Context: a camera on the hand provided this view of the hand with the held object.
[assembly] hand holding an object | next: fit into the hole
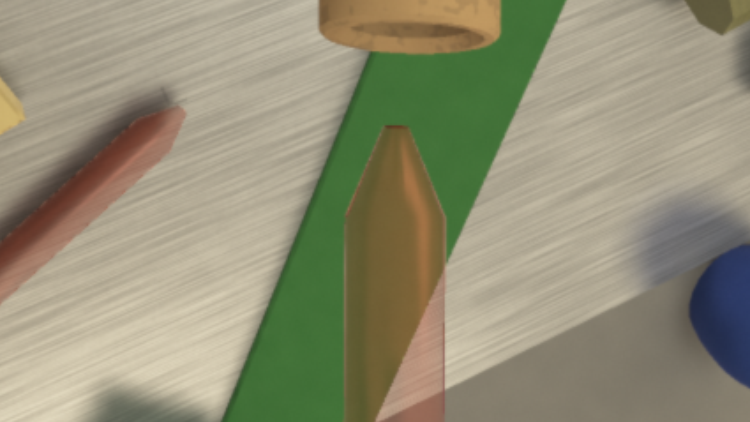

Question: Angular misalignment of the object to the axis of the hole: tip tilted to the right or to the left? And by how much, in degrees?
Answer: 0.3 degrees right
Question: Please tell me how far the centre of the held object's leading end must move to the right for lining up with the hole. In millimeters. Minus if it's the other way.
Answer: +1
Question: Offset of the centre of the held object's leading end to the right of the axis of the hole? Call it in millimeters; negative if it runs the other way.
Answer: -1
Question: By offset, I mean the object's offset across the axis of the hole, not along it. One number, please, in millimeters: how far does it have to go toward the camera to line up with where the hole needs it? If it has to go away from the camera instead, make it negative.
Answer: +2 mm
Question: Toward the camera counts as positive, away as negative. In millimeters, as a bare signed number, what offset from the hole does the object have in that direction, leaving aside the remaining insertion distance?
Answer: -2
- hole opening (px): [410, 38]
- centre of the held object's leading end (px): [396, 126]
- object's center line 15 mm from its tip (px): [394, 312]
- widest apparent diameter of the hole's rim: 125 px
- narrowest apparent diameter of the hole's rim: 24 px
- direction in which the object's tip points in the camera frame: [0.01, -1.00, -0.03]
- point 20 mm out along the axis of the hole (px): [409, 291]
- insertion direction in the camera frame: [0.00, -1.00, -0.03]
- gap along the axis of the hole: 7 mm
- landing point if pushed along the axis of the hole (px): [396, 42]
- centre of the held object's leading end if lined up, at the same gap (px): [410, 124]
